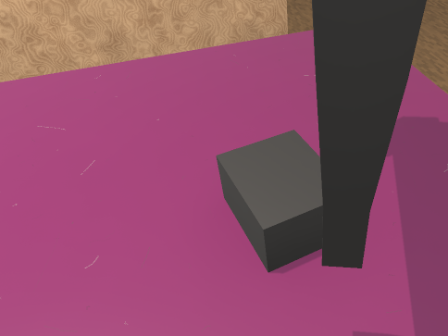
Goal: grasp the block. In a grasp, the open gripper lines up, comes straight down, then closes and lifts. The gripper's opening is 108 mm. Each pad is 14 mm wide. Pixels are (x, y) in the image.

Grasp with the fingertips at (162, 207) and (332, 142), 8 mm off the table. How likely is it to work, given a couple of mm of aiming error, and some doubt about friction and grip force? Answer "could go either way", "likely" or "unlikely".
could go either way
